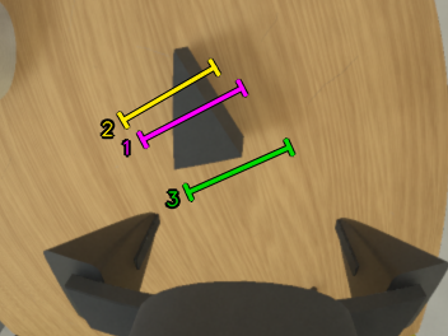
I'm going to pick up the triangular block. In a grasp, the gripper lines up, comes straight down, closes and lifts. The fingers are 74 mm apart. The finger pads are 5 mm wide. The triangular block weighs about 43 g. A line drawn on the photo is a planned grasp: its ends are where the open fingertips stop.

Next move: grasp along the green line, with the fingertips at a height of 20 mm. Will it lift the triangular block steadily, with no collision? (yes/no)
no
